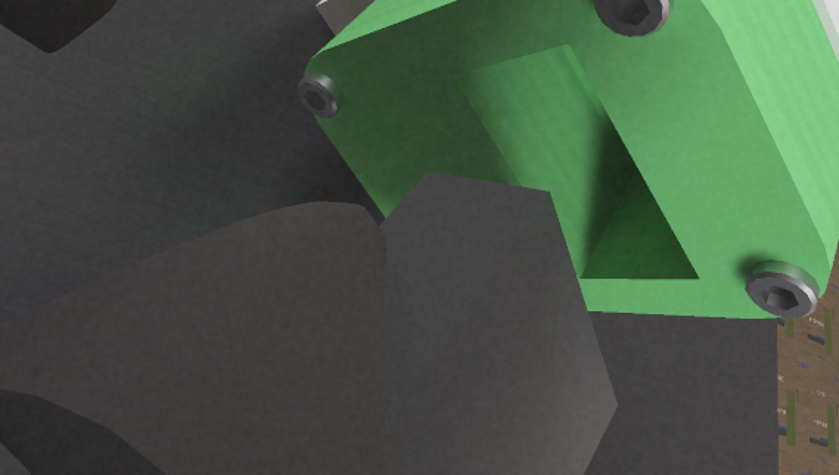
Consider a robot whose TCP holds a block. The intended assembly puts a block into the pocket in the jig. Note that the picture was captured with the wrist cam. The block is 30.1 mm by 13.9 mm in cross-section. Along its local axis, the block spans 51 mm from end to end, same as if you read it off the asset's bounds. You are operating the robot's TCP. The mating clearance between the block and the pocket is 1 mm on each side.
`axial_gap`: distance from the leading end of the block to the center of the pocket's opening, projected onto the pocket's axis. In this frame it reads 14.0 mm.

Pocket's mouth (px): (574, 176)
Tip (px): (527, 289)
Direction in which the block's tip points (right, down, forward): [0.58, -0.58, 0.57]
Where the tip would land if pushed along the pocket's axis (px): (578, 200)
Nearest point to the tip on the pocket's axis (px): (522, 265)
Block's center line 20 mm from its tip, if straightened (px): (430, 458)

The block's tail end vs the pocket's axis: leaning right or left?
Left

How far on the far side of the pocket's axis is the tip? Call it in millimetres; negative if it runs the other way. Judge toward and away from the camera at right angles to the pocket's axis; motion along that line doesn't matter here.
3

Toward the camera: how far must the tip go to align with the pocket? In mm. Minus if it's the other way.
3

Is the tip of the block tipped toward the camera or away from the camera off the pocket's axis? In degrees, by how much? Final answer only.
Toward, 1.3°

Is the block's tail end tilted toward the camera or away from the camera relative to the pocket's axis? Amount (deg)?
Away, 1.3°

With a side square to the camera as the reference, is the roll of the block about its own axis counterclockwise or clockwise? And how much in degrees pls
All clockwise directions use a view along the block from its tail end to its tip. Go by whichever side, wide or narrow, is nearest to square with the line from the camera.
Counterclockwise, 35.0°

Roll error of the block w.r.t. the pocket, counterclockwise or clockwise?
Clockwise

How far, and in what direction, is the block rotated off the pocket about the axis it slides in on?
14.5 degrees clockwise

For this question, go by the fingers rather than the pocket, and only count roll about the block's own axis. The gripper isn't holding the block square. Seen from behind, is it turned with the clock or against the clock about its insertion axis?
It's turned with the clock.

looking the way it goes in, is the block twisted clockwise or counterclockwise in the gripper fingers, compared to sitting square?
clockwise
